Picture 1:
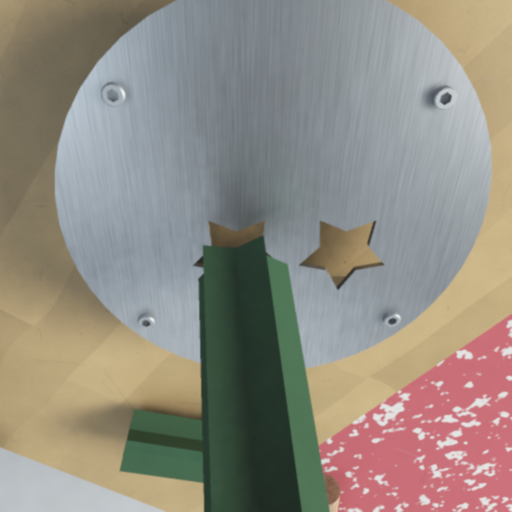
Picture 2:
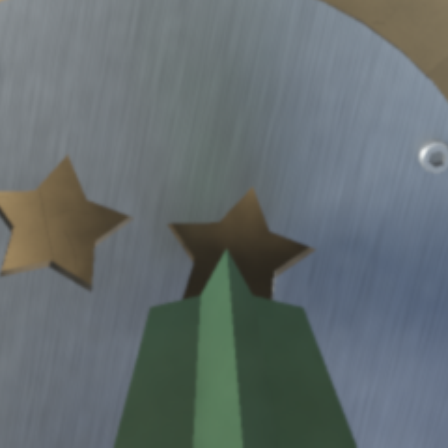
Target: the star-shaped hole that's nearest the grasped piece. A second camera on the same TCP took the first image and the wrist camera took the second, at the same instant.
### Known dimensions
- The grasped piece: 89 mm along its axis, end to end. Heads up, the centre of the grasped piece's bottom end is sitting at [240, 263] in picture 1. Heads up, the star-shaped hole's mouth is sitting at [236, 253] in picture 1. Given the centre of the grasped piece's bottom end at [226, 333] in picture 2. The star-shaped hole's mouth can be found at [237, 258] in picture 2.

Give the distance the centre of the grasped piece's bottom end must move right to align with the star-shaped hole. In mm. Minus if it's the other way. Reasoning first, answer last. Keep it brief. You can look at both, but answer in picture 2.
Tip at [226, 333], star-shaped hole at [237, 258]
Gap along the axis ≈ 14.5 mm
Pushed straight in, it lands at [225, 284]
Its miss has a component of 12.8 px left
Scale that way ≈ 5.09 px/mm
Offset = 12.8 / 5.09 = 2.5 mm
Answer: 2.5
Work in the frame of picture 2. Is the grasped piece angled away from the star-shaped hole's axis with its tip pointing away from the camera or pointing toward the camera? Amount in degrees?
Away, 22°
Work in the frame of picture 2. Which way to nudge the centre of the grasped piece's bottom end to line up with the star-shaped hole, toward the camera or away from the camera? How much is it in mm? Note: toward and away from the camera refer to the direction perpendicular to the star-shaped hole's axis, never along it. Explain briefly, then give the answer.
Picture 2: tip at [226, 333], star-shaped hole at [237, 258]
Picture 1: tip at [240, 263], star-shaped hole at [236, 253]
Let g be the gap along the axis, d the offset away from picture 2's camera, and s the offset to the right in picture 2
s ≈ -2.5 mm
In picture 2 it looks 12.6 mm out along the axis: 0.55 g + 0.84 d + 0.01 s = 12.6
In picture 1 it looks 2.9 mm out along the axis: 0.54 g - 0.82 d + 0.19 s = 2.9
Solving: g = 14.6 mm, d = 5.5 mm
Answer: Toward, 5.5 mm
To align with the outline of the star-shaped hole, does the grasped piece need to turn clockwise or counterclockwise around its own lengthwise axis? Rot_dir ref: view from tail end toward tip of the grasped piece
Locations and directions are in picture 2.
Clockwise
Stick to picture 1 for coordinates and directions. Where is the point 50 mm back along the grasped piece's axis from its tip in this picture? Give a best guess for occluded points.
[256, 441]
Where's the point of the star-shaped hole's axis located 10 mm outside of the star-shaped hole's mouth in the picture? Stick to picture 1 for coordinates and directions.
[236, 271]
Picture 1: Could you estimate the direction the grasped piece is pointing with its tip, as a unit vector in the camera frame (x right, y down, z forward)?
[-0.09, -0.80, 0.60]
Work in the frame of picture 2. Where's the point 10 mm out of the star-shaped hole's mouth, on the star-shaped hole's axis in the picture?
[238, 290]
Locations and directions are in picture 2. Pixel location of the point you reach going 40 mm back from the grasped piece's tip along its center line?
[231, 419]
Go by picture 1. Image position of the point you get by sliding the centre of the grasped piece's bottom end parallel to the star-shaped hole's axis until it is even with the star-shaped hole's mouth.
[240, 238]
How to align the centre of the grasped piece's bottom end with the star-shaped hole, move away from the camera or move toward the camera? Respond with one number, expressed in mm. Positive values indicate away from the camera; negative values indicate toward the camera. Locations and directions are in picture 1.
6.0
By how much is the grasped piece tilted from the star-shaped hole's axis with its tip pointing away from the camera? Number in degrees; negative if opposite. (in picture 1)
-21
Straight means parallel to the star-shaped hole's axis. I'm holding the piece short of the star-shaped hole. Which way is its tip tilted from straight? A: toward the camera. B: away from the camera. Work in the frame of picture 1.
A
